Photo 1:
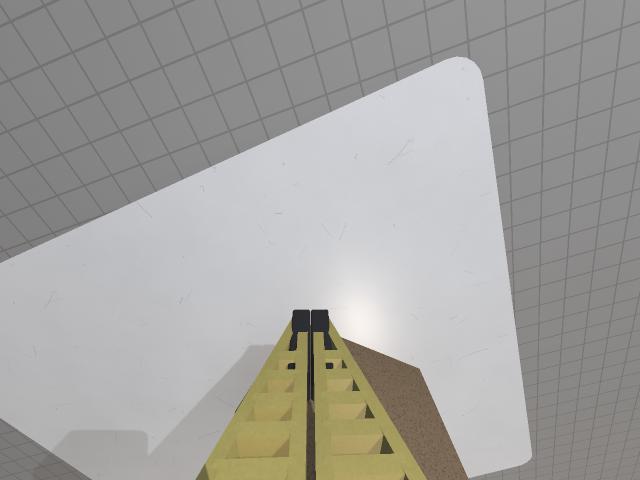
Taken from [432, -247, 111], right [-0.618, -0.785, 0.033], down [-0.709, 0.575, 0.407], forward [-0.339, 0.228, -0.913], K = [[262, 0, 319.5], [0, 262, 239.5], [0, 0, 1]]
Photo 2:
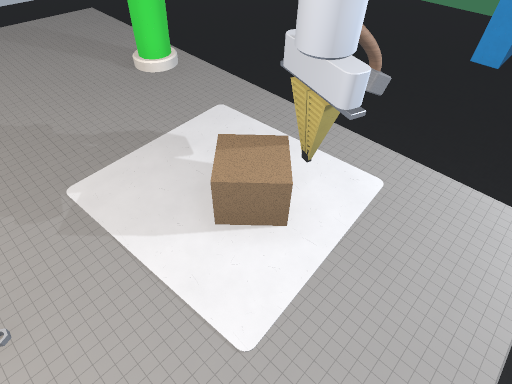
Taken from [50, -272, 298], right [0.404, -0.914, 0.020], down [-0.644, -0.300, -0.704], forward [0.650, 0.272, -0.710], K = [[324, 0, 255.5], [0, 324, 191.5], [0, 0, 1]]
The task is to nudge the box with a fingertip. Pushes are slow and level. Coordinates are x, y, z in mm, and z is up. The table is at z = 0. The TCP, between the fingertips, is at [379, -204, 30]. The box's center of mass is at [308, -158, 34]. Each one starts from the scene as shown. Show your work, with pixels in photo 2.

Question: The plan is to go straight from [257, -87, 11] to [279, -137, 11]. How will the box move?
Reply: Center of mass: [252, 179]
Path: [180, 202] to [225, 203]
Looking along the push, its line passes 19 mm right of the center of mass.
Pushing on the right turns it counterclockwise.
Answer: It slides, and turns counterclockwise by about 20° (seen from above).

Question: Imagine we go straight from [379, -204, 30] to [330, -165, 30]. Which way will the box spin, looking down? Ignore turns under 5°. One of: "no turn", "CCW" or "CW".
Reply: Center of mass: [252, 179]
Path: [306, 159] to [264, 172]
Looking along the push, its line passes 9 mm right of the center of mass.
Pushing on the right turns it counterclockwise.
Answer: CCW

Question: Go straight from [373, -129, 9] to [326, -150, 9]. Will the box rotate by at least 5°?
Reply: Center of mass: [252, 179]
Path: [251, 158] to [251, 183]
The line of the push goes through the center of mass.
That leaves almost no lever to turn it.
Answer: No.
